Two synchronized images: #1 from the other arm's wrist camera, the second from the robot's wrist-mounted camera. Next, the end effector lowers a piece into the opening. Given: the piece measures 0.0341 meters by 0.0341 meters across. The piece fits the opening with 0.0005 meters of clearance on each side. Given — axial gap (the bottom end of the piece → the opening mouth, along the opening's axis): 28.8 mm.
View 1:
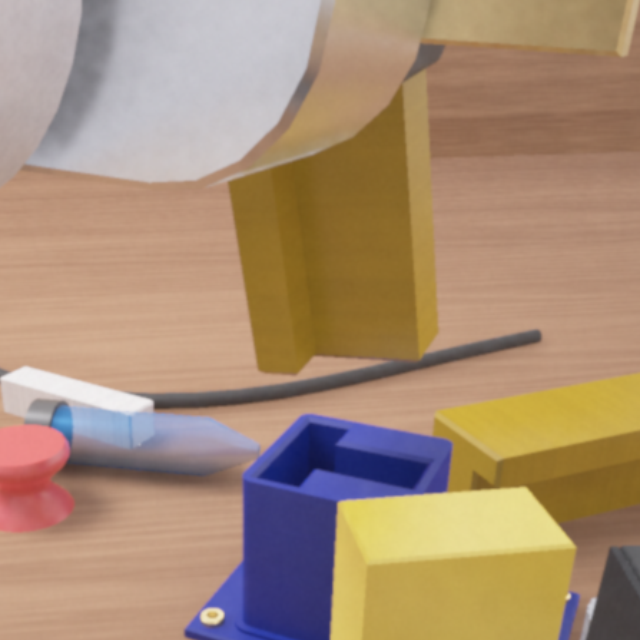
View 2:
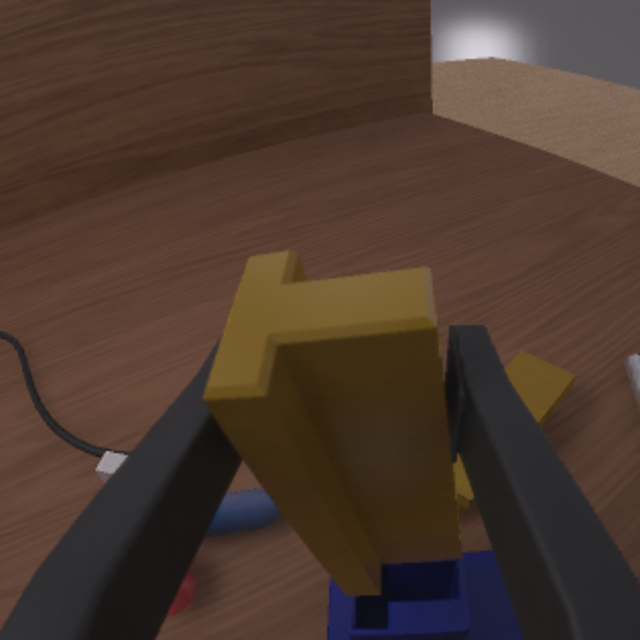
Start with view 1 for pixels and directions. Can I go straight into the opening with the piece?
No. Swing the piece's top 8 deg to the right and 4 deg away from the viewer, pivoting on its bottom. Then push it straight in.
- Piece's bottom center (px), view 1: (356, 347)
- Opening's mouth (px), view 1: (350, 459)
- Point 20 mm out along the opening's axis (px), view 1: (355, 383)
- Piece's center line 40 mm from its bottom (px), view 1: (339, 170)
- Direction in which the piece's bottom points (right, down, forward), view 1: [0.16, 0.84, 0.51]
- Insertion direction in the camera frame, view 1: [0.01, 0.88, 0.48]
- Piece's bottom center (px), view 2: (404, 543)
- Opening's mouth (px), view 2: (406, 580)
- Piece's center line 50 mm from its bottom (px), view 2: (376, 462)
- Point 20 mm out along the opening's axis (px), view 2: (405, 555)
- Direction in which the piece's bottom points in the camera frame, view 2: [0.15, 0.76, 0.63]
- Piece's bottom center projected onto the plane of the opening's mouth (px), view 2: (405, 580)
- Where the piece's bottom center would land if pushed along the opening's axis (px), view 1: (350, 458)
